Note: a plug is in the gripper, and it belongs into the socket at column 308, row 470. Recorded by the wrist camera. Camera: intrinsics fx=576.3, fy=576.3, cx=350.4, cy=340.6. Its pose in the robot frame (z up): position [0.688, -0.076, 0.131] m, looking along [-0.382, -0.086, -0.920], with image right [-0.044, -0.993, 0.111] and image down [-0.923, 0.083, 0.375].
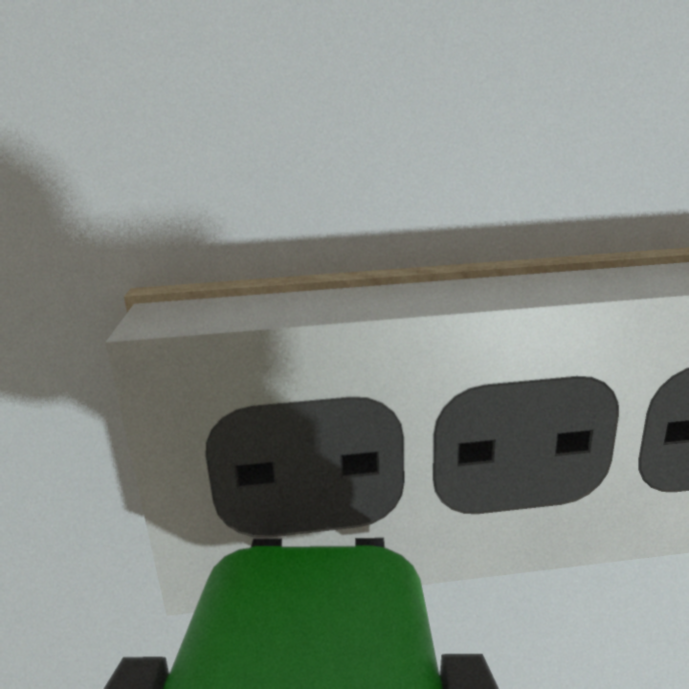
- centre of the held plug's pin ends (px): [318, 545]
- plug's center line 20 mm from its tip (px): [313, 604]
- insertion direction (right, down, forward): [-0.11, -0.38, 0.92]
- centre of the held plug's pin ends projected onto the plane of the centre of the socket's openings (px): [318, 535]
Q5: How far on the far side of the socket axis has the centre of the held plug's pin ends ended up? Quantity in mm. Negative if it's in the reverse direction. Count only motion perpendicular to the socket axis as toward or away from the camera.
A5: 17.5
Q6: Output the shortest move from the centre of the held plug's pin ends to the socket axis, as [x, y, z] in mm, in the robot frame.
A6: [17.5, 0.9, 0.0]
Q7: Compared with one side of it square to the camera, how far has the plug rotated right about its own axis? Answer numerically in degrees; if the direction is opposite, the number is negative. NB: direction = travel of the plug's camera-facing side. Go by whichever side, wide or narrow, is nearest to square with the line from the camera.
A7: -6.1
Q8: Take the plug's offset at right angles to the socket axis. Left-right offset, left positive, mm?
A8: -1.0 mm
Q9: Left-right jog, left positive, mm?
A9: 1.0 mm
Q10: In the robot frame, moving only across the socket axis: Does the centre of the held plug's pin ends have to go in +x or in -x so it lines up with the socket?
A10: +x
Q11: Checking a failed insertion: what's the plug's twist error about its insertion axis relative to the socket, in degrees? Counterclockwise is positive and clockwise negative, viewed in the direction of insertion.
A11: -2.7°
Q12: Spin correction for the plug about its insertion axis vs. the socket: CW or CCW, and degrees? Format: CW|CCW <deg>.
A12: CCW 2.7
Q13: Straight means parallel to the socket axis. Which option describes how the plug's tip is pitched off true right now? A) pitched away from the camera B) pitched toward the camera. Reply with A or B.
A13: A
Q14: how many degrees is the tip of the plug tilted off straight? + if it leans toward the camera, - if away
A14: -10.9°
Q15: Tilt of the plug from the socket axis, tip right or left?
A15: right
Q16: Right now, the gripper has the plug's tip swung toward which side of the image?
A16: Right
